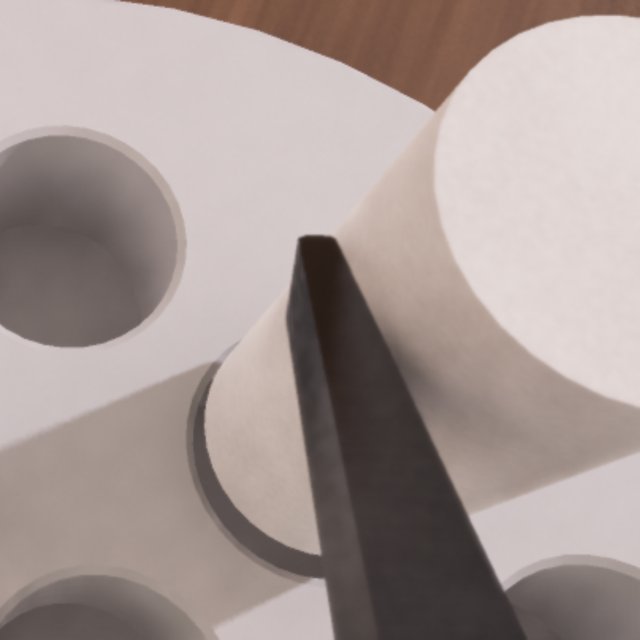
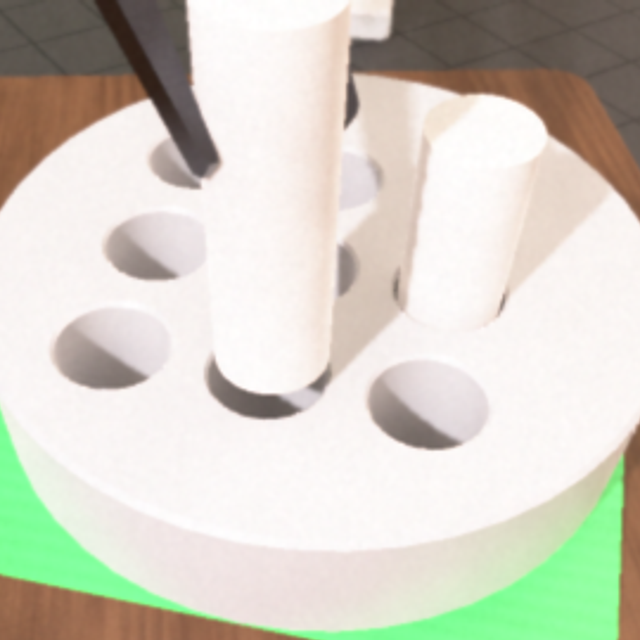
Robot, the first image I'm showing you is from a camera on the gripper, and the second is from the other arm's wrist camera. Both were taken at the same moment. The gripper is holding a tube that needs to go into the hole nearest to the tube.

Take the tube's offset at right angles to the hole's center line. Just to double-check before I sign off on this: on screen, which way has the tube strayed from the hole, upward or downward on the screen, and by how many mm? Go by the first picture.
Upward, 0.7 mm

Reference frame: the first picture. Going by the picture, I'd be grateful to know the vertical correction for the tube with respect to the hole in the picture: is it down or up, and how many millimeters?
Down, 0.7 mm

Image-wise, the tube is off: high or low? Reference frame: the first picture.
High

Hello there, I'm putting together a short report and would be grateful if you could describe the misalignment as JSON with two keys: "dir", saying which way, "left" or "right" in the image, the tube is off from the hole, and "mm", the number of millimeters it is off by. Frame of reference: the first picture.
{"dir": "left", "mm": 1.0}

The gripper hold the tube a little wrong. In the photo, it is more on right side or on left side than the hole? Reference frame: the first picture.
Left side

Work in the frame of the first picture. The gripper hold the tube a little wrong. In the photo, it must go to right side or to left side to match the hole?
Right side
